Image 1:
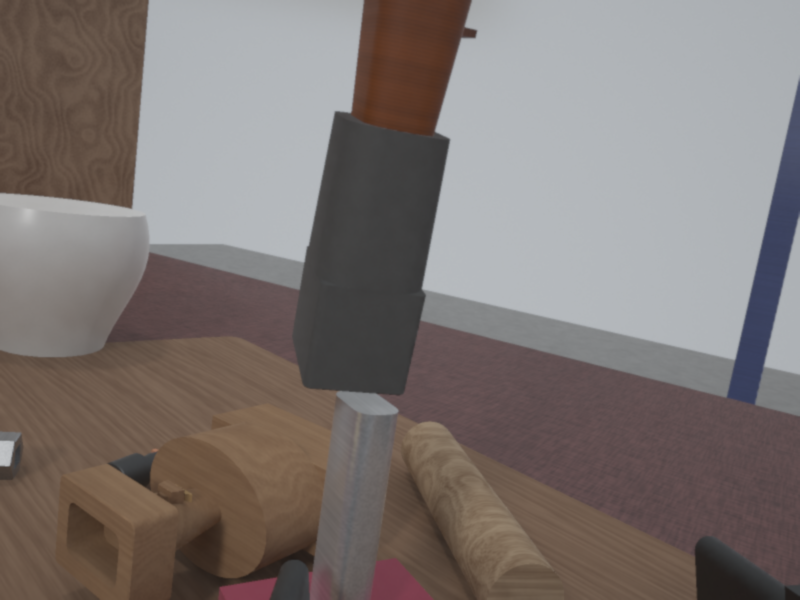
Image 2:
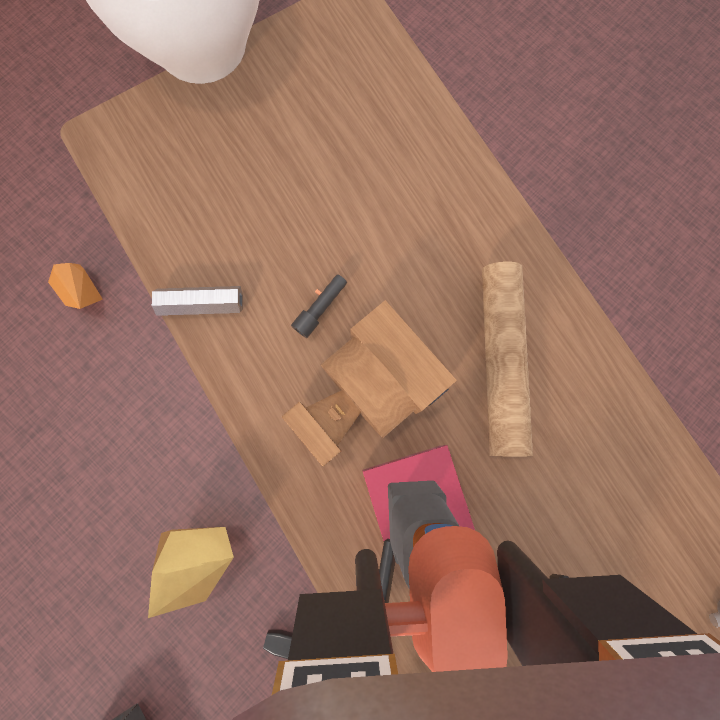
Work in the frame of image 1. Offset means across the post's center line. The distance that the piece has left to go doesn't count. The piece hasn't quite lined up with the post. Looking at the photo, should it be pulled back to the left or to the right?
It should be pulled back to the right.

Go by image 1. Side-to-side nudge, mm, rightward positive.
5.3 mm

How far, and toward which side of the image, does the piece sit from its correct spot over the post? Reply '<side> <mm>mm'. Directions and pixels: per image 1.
left 5.3mm

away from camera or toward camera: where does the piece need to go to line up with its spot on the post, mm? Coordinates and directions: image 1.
toward camera, 1.4 mm

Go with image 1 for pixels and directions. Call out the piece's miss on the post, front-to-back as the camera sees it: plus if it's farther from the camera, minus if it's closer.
+1.4 mm

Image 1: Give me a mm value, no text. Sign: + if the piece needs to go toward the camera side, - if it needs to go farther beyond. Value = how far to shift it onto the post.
1.4

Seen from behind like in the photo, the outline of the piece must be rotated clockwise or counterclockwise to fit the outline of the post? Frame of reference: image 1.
counterclockwise

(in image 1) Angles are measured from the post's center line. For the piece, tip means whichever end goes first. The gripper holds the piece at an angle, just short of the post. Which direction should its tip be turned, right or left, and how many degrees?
Right, 3 degrees

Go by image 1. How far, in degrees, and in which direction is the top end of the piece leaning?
3° to the right

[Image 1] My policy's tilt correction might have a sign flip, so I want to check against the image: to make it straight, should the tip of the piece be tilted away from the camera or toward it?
The tip should be tilted toward the camera.

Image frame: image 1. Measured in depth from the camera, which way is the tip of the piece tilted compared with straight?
Away from the camera
